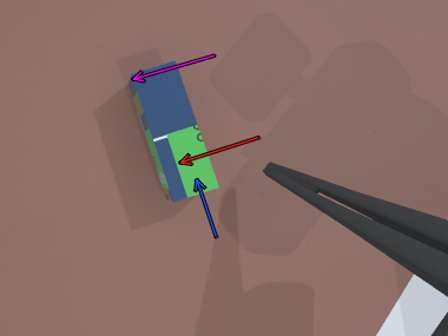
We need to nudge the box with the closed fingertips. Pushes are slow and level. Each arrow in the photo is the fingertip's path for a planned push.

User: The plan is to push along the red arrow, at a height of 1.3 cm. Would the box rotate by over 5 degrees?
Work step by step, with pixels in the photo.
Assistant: The push goes from (258, 137) to (180, 162).
In the photo, it goes mostly left.
The center of mass is at (170, 132).
The push's line passes below the center of mass.
Pushing left, below the center of mass, turns it clockwise.
Answer: Yes
